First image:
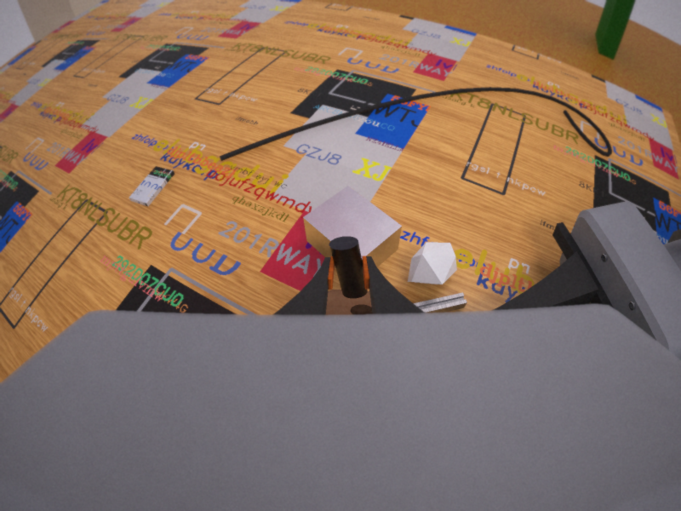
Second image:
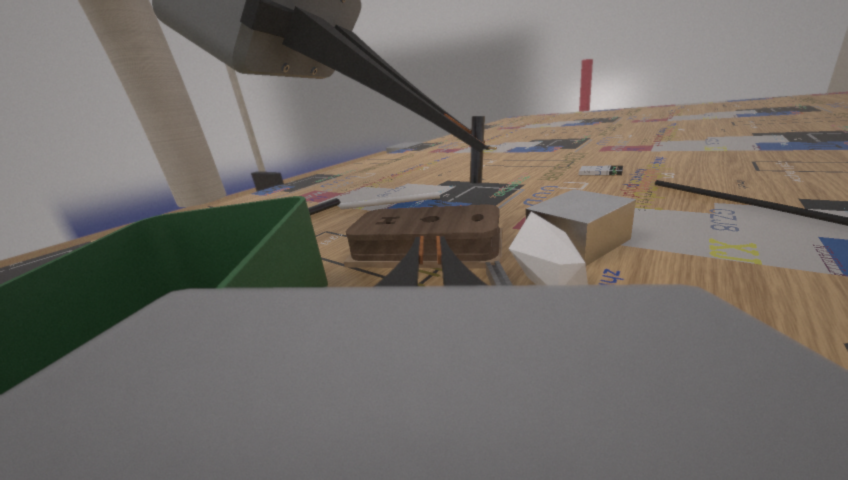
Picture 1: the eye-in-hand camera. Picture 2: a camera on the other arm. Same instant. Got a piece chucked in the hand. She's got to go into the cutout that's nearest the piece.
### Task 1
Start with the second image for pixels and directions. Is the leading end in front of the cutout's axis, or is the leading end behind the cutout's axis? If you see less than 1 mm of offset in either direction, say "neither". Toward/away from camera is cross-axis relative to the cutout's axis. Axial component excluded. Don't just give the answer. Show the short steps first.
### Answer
The second image: leading end at (475,182), cutout at (477,217)
The first image: leading end at (354,292), cutout at (362,310)
Let g be the gap along the axis, d the offset away from the second image's camera, and s the offset to the right in the second image
s ≈ 0.3 mm
In the second image it looks 21.6 mm out along the axis: 0.94 g + 0.35 d = 21.6
In the first image it looks -4.2 mm across the axis (right is positive): -0.99 d - 0.11 s = -4.2
Solving: g = 21.4 mm, d = 4.2 mm
So: Behind
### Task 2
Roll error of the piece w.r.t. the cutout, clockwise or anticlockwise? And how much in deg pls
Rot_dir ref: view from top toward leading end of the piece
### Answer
4° anticlockwise
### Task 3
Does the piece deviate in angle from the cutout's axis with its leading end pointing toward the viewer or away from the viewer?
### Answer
Toward
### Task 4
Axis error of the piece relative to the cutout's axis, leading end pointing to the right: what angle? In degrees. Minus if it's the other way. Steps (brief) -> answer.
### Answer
Leading end at (475,182)
30 mm back along its center line: (477,130)
If it were straight, that would be at (472,131)
The difference has a component of 5.2 px to the right
At about 1.75 px/mm, that's 5.2 / 1.75 = 3.0 mm
Its top leans asin(3.0 / 30) = 6° that way, so its leading end points to the left
So: -6
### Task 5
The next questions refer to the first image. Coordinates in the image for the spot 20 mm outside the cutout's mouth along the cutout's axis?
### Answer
(363,293)
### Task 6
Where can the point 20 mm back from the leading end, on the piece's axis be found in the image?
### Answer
(349,268)
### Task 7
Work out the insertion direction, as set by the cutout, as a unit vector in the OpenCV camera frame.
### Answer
[0.02, 0.56, 0.83]
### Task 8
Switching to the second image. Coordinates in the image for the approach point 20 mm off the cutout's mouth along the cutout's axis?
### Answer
(475,186)
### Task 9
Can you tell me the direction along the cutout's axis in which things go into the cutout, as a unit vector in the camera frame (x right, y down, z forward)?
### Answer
[0.12, 0.92, 0.38]
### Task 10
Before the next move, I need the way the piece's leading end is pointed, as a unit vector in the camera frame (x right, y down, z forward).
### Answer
[0.01, 0.96, 0.27]
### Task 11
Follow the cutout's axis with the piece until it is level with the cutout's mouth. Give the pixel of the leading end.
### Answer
(477,215)
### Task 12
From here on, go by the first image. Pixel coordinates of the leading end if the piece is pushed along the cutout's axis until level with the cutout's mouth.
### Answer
(354,310)
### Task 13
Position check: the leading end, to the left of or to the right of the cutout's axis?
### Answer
Left
